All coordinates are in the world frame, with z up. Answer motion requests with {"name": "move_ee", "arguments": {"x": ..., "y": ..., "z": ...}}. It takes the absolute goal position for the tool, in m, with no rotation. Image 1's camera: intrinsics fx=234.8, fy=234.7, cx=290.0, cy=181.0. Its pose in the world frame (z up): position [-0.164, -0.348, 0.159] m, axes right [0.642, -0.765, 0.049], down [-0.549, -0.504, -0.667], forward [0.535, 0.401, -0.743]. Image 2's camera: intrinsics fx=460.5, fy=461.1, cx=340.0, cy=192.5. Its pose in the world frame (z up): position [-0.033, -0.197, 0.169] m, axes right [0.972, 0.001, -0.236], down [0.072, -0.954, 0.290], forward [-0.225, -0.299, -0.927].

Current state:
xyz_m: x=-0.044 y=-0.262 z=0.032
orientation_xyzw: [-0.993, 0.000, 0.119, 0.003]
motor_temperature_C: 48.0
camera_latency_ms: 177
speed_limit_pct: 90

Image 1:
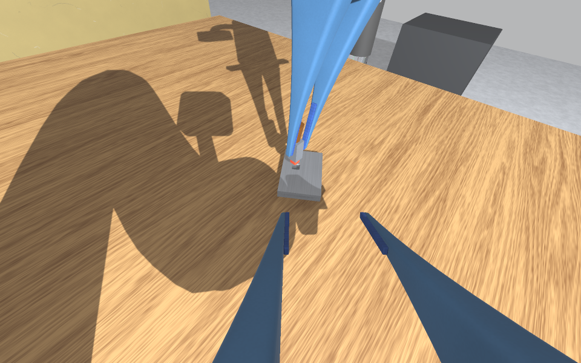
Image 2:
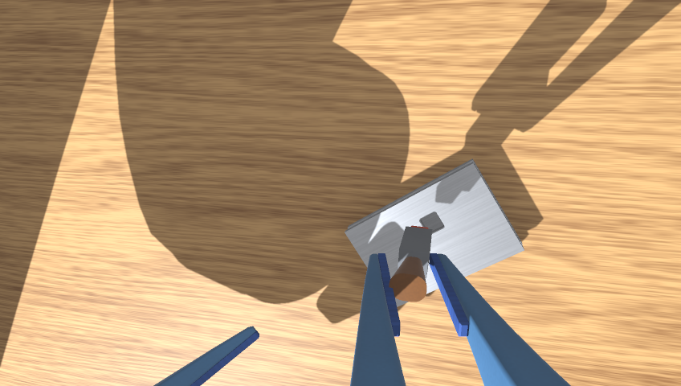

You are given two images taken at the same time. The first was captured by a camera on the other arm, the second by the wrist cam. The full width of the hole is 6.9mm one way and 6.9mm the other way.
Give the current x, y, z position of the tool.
x=-0.044 y=-0.262 z=0.032
